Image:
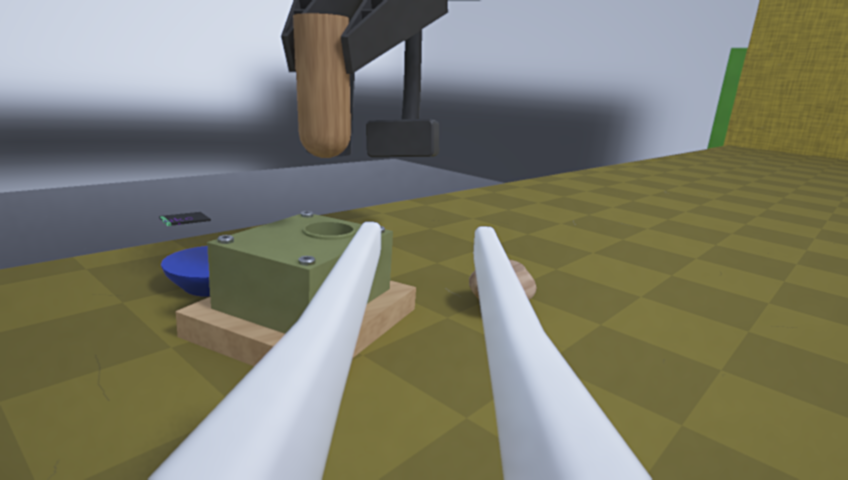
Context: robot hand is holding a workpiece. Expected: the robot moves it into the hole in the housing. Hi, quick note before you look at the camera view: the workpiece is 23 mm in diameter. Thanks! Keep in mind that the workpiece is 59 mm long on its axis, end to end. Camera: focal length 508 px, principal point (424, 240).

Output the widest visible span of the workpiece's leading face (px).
10 px
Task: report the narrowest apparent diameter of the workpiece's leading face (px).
1 px
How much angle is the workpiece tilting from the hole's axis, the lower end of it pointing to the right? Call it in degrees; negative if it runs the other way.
3
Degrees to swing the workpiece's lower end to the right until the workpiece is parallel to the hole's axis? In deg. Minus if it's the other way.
-3
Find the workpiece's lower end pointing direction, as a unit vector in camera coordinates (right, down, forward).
[-0.02, 0.96, 0.29]
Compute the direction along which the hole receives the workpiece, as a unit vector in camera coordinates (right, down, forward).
[-0.07, 0.95, 0.30]
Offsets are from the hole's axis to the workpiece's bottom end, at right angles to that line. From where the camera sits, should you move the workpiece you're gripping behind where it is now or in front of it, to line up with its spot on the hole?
Behind
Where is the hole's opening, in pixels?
(329, 228)
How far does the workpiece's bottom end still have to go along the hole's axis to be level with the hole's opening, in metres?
0.036 m
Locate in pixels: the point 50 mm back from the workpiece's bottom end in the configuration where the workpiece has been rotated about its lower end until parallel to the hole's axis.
(327, 41)
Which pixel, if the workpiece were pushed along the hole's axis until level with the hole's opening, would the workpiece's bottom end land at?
(324, 232)
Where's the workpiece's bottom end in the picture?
(325, 157)
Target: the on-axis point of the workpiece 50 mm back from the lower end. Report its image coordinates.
(321, 40)
